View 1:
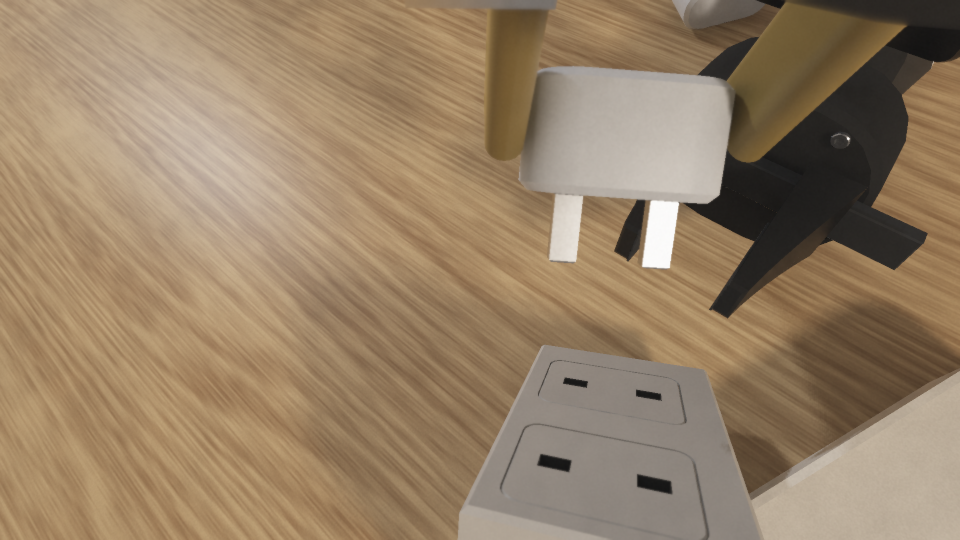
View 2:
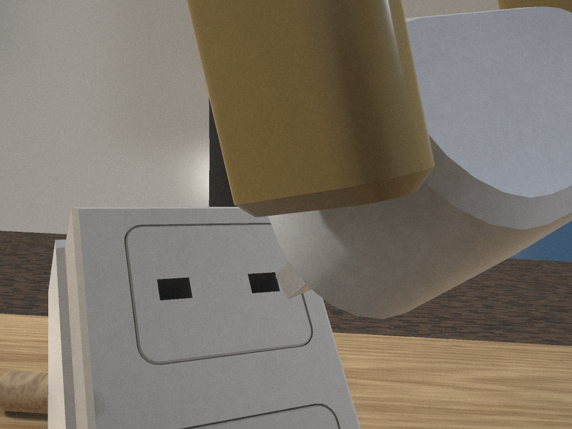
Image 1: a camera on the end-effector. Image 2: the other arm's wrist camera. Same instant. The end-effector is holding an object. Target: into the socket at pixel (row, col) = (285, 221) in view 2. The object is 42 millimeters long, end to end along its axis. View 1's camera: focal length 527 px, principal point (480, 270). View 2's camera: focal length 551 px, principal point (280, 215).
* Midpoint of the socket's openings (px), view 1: (603, 473)
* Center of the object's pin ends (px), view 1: (607, 264)
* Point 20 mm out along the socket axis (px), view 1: (613, 391)
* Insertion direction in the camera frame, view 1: [-0.06, 0.97, 0.22]
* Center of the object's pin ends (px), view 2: (349, 259)
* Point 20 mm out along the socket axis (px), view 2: (250, 244)
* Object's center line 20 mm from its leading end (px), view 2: (422, 195)
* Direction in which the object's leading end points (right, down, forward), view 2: [-0.38, 0.49, 0.78]
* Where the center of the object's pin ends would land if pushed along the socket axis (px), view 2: (255, 349)
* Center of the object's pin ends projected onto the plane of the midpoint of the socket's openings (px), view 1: (587, 433)
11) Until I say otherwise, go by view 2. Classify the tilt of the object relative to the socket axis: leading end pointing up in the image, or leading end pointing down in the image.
Up
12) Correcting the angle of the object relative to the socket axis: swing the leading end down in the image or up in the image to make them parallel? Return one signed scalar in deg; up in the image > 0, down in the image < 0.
-2
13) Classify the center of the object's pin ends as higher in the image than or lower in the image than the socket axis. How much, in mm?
14 mm lower
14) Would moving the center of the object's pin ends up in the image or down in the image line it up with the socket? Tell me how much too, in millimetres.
14 mm up
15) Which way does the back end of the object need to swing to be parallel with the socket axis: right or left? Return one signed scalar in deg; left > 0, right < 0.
0
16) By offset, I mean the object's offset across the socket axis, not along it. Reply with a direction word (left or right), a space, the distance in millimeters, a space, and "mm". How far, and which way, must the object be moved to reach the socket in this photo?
left 9 mm
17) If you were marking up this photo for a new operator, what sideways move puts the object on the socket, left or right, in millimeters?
Left, 9 mm
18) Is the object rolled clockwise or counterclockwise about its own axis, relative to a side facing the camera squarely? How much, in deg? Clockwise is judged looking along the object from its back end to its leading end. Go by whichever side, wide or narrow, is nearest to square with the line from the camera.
14° clockwise
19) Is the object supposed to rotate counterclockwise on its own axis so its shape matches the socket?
No
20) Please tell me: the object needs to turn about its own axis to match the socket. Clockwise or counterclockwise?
Clockwise
